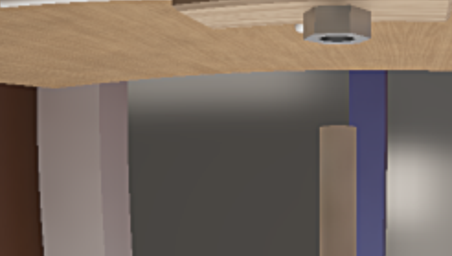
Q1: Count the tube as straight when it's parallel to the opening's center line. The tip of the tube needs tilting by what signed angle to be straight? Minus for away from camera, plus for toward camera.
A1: +6°

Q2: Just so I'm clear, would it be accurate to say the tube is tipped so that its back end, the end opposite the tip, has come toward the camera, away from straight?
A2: Yes

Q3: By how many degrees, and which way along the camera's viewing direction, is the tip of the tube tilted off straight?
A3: 6° away from the camera
